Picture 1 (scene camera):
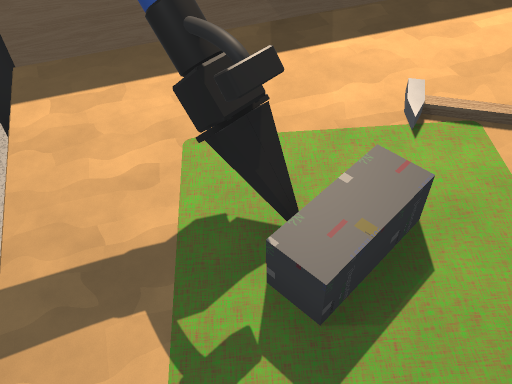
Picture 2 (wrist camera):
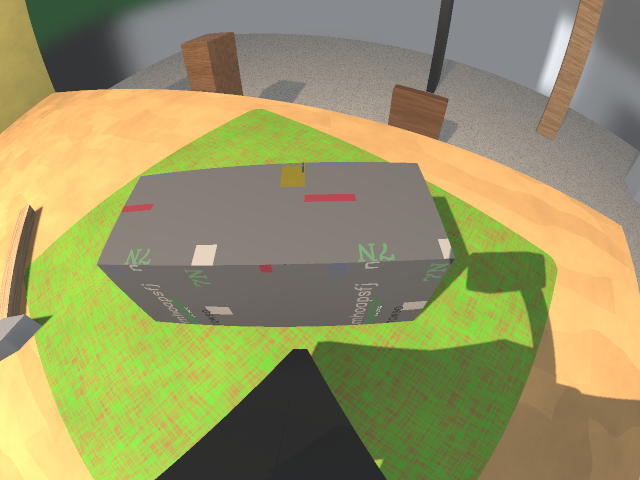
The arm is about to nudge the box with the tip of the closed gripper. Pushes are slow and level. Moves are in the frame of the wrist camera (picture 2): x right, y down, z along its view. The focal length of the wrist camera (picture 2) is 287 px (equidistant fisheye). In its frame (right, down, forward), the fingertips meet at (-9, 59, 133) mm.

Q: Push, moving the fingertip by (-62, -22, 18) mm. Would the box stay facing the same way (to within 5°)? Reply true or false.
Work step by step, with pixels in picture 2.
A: The push goes from (300, 360) to (194, 305).
In picture 2, it goes mostly left.
The center of mass is at (272, 249). Projected to the push's height, it's at (277, 270).
The push's line passes below the center of mass.
Pushing left, below the center of mass, turns it clockwise.
Answer: false
